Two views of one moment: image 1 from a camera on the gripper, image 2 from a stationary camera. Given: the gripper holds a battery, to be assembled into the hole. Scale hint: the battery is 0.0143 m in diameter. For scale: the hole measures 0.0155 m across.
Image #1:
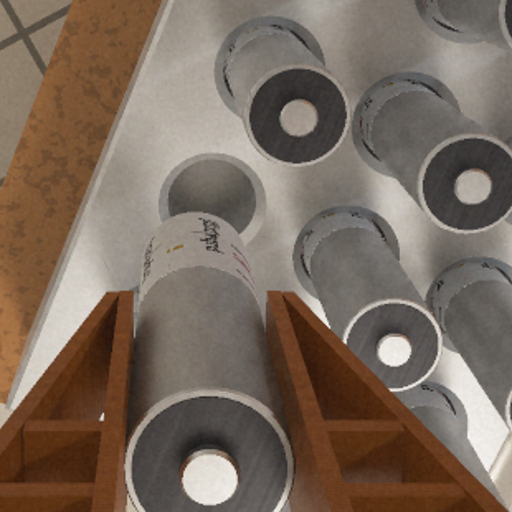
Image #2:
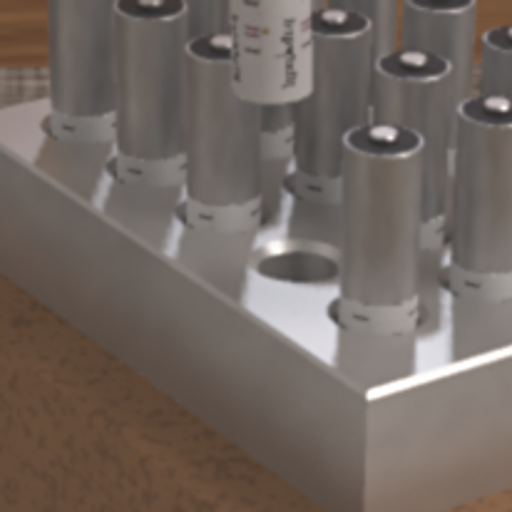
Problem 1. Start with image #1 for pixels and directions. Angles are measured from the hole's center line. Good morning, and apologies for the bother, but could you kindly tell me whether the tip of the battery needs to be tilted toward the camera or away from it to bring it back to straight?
Toward
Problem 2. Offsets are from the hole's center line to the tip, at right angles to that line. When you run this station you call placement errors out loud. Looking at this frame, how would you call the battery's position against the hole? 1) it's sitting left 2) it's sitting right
1
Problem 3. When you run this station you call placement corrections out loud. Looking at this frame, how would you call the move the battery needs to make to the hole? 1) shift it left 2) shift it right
2
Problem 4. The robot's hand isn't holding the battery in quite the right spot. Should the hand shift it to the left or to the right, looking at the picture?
It should shift it to the right.
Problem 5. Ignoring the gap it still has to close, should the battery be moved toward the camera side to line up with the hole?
No
